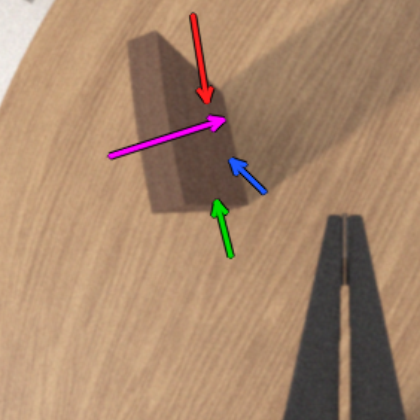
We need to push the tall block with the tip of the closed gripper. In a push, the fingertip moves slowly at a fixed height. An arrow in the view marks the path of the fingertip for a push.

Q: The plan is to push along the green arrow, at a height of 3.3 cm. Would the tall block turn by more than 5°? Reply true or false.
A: false
